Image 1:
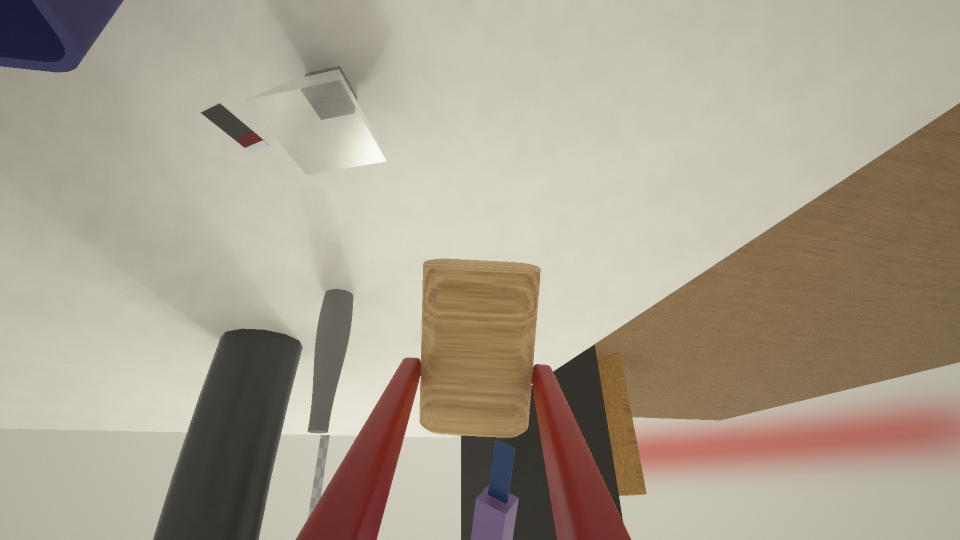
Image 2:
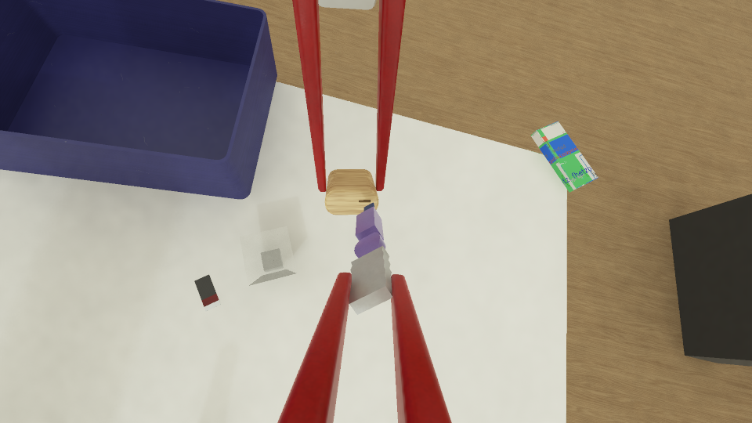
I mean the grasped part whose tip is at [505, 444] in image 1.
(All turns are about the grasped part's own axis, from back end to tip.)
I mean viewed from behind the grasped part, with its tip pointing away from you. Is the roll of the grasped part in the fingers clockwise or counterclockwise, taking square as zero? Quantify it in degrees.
32 degrees counterclockwise
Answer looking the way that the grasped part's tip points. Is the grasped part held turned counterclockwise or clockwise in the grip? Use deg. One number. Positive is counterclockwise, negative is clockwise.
+32
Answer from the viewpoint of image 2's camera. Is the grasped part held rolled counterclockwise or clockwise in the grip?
counterclockwise
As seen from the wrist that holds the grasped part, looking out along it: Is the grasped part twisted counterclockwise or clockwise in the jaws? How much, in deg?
32 degrees counterclockwise
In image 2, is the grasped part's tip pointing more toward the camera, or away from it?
away
